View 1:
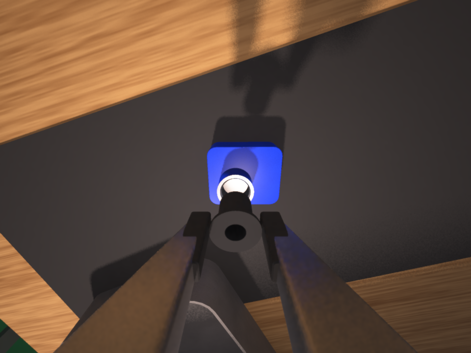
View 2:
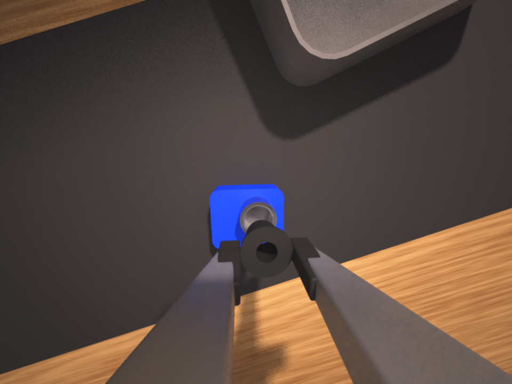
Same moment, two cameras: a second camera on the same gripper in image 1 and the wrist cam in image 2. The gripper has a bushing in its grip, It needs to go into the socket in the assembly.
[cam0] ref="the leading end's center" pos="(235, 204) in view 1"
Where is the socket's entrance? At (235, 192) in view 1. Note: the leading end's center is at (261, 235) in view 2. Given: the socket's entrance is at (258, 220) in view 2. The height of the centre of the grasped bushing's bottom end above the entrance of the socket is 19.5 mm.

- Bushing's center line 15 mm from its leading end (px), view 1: (235, 222)
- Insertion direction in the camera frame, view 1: [0.00, -0.35, 0.94]
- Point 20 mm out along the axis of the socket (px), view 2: (261, 232)
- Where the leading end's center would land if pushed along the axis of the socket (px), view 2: (258, 222)
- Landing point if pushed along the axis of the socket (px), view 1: (235, 190)
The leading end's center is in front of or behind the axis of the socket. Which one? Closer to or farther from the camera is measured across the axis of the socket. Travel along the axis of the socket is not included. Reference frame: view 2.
Behind
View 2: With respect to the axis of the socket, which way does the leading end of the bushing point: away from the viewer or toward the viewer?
Away
